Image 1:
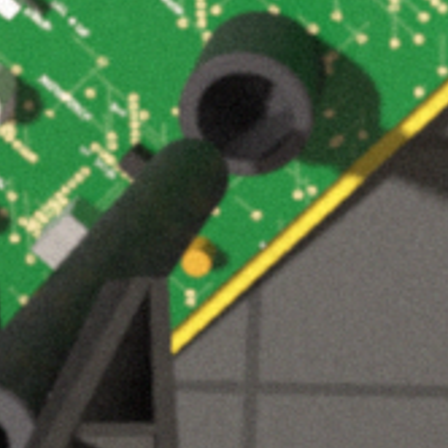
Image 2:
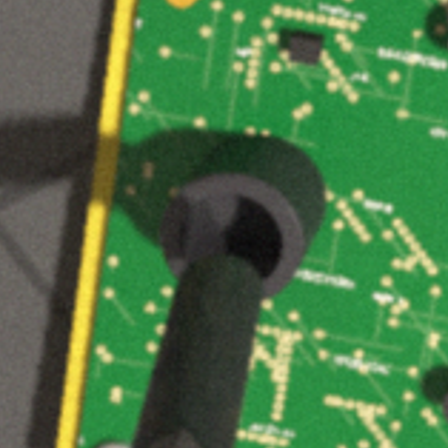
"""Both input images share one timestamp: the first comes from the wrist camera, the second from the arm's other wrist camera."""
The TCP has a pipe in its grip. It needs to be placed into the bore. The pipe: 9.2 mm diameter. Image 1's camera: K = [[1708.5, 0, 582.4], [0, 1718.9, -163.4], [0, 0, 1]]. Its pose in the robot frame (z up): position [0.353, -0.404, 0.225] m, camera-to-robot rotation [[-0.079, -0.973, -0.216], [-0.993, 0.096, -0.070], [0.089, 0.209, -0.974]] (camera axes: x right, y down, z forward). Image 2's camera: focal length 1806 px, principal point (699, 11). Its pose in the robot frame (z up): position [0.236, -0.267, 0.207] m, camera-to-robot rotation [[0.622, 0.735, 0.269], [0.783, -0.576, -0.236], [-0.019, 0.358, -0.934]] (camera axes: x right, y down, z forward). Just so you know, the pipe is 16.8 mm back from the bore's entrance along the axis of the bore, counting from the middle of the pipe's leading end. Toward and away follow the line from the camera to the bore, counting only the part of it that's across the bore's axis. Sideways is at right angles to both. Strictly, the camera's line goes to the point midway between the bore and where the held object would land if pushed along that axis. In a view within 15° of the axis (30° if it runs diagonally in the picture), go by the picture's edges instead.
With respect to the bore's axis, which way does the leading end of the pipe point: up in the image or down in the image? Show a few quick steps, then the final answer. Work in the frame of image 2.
Leading end at (219, 292)
20 mm back along its center line: (194, 399)
If it were straight, that would be at (166, 379)
The difference has a component of 21.1 px down in the image
At about 9.51 px/mm, that's 21.1 / 9.51 = 2.2 mm
Its tail end leans asin(2.2 / 20) = 6° that way, so its leading end points up in the image
Answer: Up
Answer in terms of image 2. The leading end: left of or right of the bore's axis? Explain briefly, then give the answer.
Leading end at (219, 292), bore at (230, 242)
Gap along the axis ≈ 16.8 mm
Pushed straight in, it lands at (256, 231)
Its miss has a component of 26.8 px right
Scale that way ≈ 8.68 px/mm
Offset = 26.8 / 8.68 = 3.1 mm
Answer: Right
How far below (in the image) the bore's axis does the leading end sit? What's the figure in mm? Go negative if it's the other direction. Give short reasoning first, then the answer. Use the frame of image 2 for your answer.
Leading end at (219, 292), bore at (230, 242)
Gap along the axis ≈ 16.8 mm
Pushed straight in, it lands at (256, 231)
Its miss has a component of 11.0 px up in the image
Scale that way ≈ 8.09 px/mm
Offset = 11.0 / 8.09 = 1.4 mm
Answer: -1.4
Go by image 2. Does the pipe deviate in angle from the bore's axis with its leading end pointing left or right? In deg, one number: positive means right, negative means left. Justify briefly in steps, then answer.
Leading end at (219, 292)
20 mm back along its center line: (194, 399)
If it were straight, that would be at (166, 379)
The difference has a component of 25.5 px right
At about 10.46 px/mm, that's 25.5 / 10.46 = 2.4 mm
Its tail end leans asin(2.4 / 20) = 7° that way, so its leading end points left
Answer: -7
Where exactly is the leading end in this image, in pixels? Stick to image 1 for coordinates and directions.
(189, 176)
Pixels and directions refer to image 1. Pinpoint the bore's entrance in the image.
(244, 117)
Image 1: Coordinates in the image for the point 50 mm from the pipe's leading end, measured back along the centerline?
(43, 363)
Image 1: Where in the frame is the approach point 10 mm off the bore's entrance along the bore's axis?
(230, 153)
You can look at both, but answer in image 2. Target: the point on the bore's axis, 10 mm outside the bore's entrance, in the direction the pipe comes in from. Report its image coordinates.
(208, 277)
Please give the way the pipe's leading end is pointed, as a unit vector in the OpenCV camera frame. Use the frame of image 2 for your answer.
[-0.12, -0.37, 0.92]
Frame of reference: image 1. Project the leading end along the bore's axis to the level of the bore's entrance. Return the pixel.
(217, 112)
